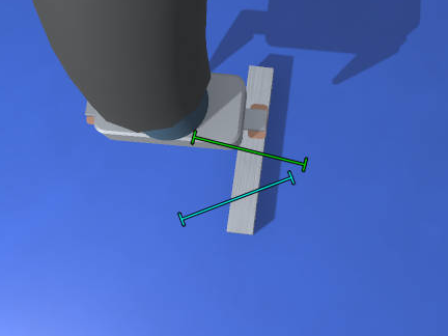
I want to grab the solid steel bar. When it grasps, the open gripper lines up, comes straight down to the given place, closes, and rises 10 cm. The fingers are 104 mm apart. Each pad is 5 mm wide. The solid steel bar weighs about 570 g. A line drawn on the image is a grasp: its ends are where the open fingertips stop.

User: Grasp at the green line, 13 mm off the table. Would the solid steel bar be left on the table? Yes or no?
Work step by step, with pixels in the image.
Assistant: Open fingertips: (193, 137) and (304, 164)
Way in: clear.
The fingers overlap it by 8 mm from their tips.
Width at the pads: 22 mm
Once gripped, the pads press on it about 5° from head-on.
Weight: about 570 g
Center of mass: (251, 149), 3 mm horizontally from the middle of where it's gripped
The pads can hold that.
Answer: No
